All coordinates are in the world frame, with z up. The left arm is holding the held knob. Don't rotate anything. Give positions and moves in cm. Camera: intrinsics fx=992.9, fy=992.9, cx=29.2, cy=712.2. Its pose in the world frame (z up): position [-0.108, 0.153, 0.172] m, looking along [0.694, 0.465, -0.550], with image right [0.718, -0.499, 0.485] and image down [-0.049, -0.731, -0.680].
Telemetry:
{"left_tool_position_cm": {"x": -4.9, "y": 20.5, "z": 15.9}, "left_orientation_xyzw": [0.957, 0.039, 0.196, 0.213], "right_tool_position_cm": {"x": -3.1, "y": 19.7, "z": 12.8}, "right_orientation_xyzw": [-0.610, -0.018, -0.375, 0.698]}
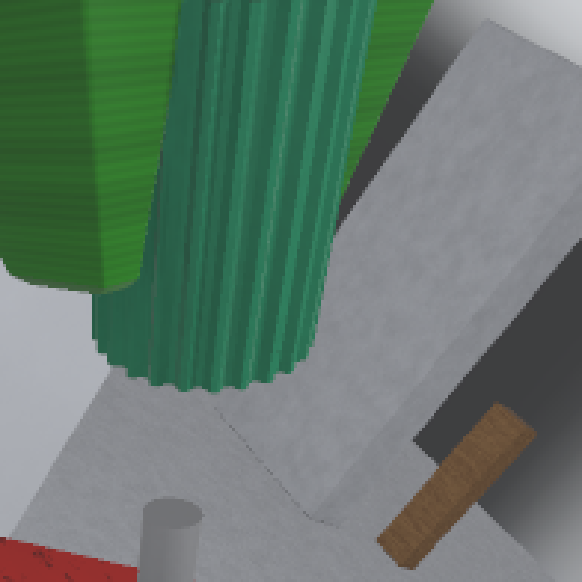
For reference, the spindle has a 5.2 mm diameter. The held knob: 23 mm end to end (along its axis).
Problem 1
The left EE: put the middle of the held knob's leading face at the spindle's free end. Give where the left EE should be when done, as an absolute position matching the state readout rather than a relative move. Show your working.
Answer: Now at {"x": -4.9, "y": 20.5, "z": 15.9}
Move by {"x": 0.7, "y": -0.3, "z": -1.4}
x: -4.9 + 0.7 = -4.2
y: 20.5 - 0.3 = 20.2
z: 15.9 - 1.4 = 14.5
=> {"x": -4.2, "y": 20.2, "z": 14.5}

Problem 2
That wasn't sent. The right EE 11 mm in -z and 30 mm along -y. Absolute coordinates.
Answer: {"x": -3.1, "y": 16.7, "z": 11.7}
